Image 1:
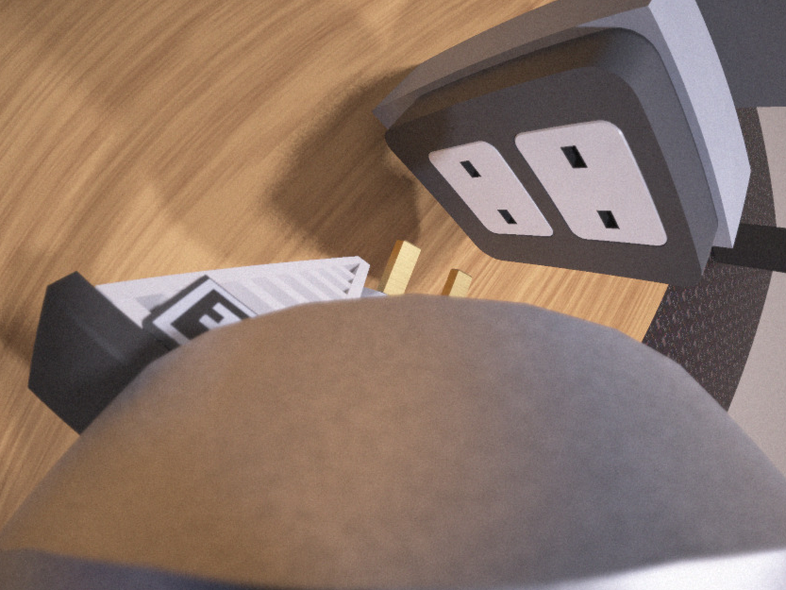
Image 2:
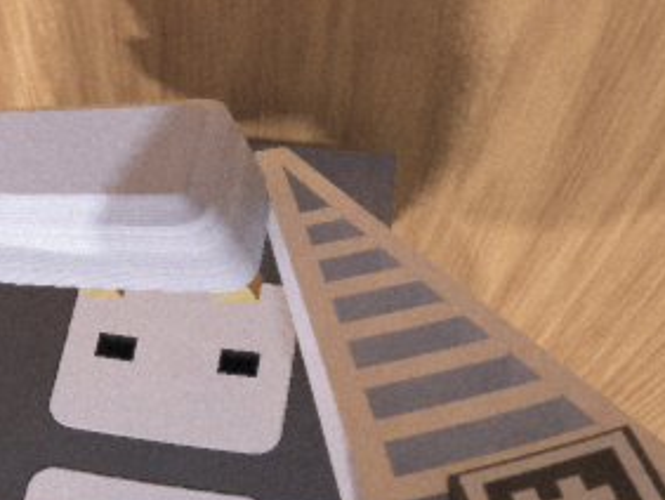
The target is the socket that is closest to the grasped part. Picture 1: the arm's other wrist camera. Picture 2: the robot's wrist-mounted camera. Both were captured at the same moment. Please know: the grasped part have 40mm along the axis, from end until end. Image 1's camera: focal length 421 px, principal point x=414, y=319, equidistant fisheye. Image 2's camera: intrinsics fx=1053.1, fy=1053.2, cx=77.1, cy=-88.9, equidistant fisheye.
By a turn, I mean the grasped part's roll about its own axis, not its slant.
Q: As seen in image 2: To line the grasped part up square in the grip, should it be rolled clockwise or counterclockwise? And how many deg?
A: 20° counterclockwise
